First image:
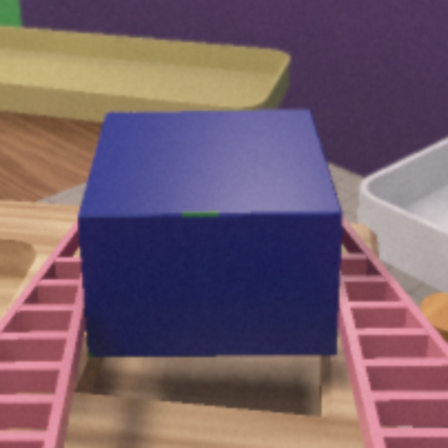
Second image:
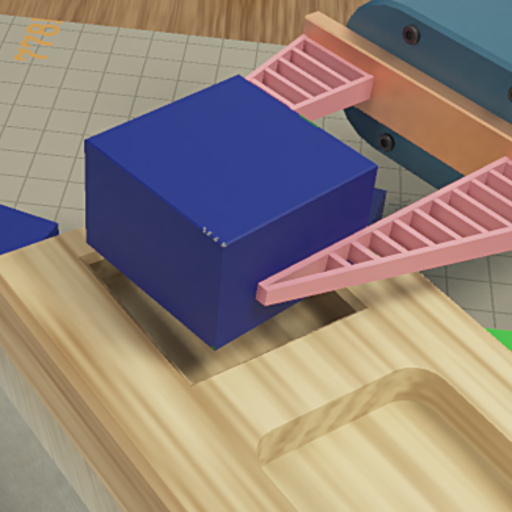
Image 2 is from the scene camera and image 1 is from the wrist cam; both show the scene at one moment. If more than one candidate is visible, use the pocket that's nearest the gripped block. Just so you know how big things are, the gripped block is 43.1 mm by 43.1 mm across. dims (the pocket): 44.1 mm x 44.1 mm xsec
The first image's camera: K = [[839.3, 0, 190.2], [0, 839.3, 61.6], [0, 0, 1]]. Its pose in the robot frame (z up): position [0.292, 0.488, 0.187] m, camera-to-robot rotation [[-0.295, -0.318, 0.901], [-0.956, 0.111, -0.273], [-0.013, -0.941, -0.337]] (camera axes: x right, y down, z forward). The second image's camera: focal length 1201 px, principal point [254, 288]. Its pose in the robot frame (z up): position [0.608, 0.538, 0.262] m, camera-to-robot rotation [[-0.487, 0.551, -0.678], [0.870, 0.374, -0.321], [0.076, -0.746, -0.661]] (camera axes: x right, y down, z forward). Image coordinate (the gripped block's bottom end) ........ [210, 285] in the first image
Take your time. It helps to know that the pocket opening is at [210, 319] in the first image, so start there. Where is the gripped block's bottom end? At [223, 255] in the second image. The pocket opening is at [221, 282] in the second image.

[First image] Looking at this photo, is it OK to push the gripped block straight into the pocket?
Not yet. Turn the gripped block 8° clockwise, as seen from its upper end. Then slide it straight in.
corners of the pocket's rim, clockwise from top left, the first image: [127, 252], [322, 266], [321, 409], [73, 385]
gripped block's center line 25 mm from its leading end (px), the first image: [209, 171]
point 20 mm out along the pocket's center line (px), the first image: [210, 232]
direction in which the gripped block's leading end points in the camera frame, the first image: [0.02, 0.94, 0.34]
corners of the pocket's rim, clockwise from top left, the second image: [88, 259], [246, 201], [357, 306], [192, 378]
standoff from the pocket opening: 8.0 mm
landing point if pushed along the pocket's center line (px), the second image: [221, 282]
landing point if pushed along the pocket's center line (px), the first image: [211, 319]
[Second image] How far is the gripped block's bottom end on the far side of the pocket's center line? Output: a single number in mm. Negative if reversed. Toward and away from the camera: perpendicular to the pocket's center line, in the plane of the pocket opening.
-0.1
